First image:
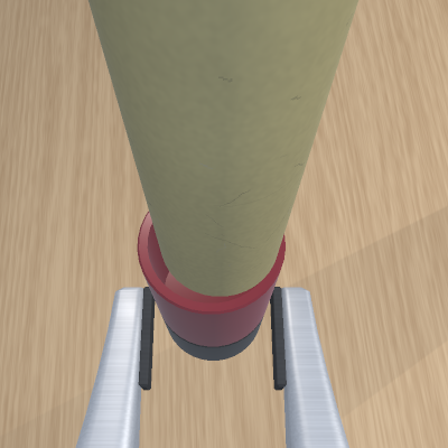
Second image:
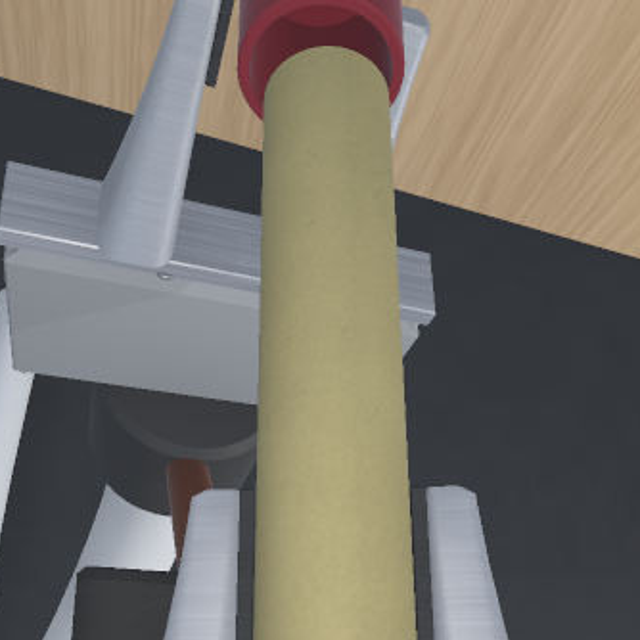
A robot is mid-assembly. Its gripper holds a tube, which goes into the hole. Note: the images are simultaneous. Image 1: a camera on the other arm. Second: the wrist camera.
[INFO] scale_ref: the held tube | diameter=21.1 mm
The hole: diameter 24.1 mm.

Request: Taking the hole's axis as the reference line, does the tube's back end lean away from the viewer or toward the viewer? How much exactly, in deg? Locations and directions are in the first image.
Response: 0°
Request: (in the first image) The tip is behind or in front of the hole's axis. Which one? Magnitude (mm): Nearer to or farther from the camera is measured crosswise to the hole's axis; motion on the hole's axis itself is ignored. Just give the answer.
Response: 1.6 mm in front
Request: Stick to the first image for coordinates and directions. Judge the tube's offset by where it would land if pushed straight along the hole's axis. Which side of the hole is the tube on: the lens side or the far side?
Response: the lens side
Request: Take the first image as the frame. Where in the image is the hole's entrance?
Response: (211, 242)
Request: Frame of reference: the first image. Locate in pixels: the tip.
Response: (219, 240)
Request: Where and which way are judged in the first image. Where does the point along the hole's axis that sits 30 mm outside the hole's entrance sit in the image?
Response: (208, 134)
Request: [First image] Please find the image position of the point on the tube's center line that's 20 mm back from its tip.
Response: (220, 173)
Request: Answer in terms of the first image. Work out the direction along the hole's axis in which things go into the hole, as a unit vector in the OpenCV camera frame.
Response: [0.01, 0.28, 0.96]
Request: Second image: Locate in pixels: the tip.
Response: (326, 105)
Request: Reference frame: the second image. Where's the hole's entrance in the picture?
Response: (320, 75)
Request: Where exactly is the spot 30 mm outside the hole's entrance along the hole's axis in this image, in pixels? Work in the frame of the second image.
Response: (321, 221)
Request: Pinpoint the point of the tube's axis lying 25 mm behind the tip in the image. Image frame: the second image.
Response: (328, 225)
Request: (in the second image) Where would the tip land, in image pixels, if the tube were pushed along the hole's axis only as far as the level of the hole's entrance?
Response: (326, 86)
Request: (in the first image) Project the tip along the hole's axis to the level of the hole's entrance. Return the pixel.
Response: (219, 250)
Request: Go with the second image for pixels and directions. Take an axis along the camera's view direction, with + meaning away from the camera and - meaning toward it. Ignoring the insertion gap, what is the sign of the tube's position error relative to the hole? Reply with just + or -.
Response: +
